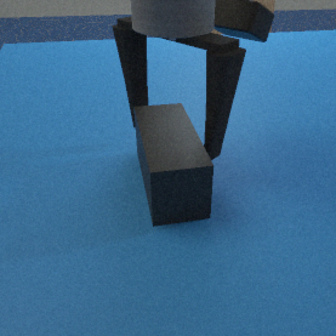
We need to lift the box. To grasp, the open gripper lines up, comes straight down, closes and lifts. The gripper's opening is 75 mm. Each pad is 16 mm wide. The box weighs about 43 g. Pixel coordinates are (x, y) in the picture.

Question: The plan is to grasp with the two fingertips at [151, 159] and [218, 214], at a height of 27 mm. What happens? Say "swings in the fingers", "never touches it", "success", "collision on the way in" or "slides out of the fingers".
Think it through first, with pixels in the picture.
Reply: Way in: a finger hits the box at [156, 134].
Answer: collision on the way in
